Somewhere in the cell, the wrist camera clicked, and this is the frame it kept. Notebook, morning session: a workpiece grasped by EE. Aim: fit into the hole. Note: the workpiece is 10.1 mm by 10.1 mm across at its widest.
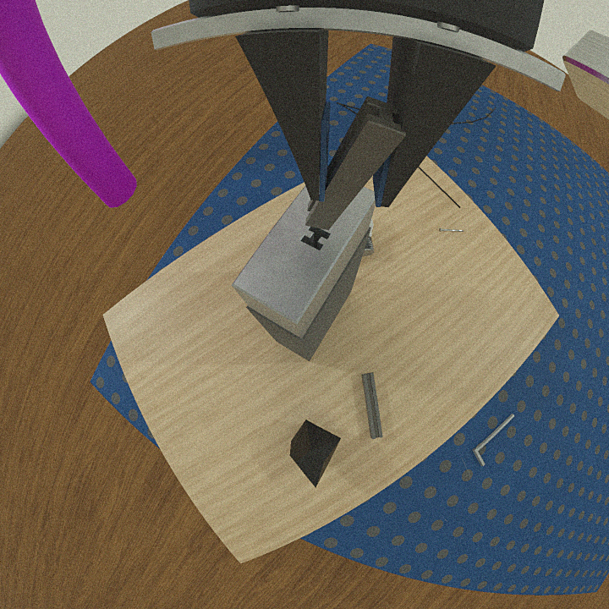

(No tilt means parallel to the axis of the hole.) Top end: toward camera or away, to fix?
away
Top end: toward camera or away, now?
toward
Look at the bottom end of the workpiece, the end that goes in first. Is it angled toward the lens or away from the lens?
away
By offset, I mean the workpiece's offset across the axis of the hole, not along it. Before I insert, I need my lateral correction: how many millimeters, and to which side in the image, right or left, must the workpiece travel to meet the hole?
1.2 mm, left
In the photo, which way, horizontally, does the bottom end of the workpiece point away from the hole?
Left
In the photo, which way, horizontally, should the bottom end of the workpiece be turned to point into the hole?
Right
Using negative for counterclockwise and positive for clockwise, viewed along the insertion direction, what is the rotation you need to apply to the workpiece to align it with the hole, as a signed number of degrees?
+25°
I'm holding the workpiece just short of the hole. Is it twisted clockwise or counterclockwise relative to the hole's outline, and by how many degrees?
Counterclockwise, 25 degrees.
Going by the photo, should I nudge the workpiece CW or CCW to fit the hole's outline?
Nudge it 25° CW.
